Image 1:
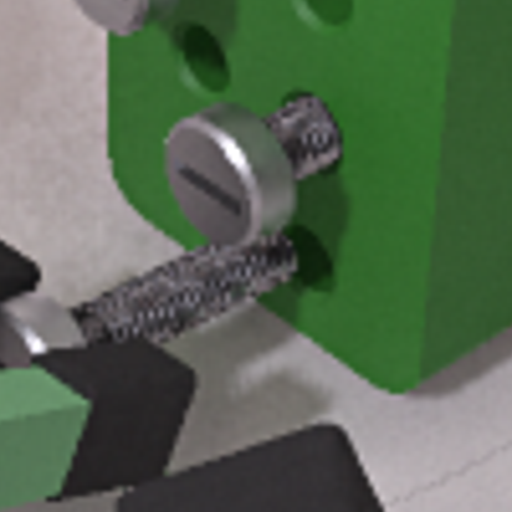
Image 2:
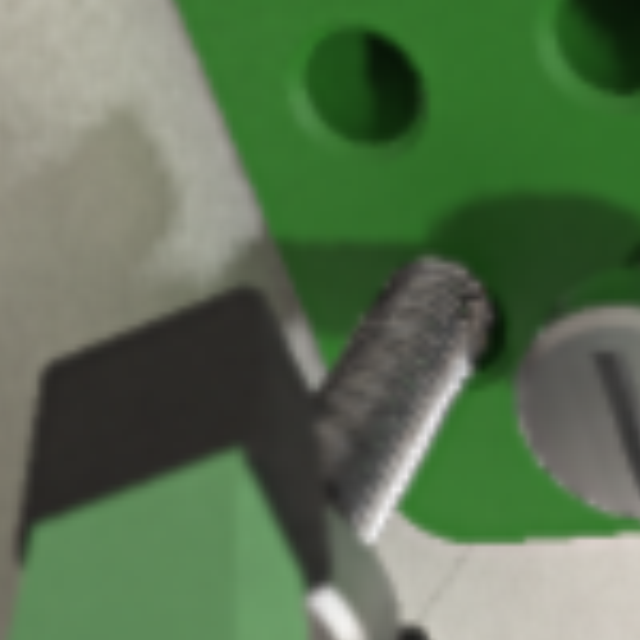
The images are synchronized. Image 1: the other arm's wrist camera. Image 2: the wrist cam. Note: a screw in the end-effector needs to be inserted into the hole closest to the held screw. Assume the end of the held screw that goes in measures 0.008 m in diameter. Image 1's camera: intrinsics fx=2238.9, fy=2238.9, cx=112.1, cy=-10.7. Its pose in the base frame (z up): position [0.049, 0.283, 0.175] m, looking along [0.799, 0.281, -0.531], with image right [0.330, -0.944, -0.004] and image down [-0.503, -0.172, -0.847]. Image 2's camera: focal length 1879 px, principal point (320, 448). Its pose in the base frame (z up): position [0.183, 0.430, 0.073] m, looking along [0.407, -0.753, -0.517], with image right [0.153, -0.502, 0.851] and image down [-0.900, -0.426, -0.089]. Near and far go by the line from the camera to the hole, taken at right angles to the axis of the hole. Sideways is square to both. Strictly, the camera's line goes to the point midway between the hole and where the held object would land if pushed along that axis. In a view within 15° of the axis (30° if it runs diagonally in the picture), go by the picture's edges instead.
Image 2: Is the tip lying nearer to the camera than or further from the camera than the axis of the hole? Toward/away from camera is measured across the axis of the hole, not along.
Nearer
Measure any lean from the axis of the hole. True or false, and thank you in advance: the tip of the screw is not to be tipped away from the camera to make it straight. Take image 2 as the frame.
True
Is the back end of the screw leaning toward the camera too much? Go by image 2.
Yes
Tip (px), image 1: (273, 248)
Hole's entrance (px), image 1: (304, 262)
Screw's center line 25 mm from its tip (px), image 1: (105, 332)
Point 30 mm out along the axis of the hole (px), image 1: (102, 377)
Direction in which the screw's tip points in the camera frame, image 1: [0.77, -0.29, 0.57]
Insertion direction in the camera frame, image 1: [0.77, -0.34, 0.54]
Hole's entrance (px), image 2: (446, 331)
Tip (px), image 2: (438, 306)
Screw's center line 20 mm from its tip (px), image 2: (342, 469)
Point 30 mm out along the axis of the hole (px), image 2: (272, 592)
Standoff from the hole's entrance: 2.0 mm
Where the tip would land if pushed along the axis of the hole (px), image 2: (448, 292)
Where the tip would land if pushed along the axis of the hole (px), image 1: (286, 241)
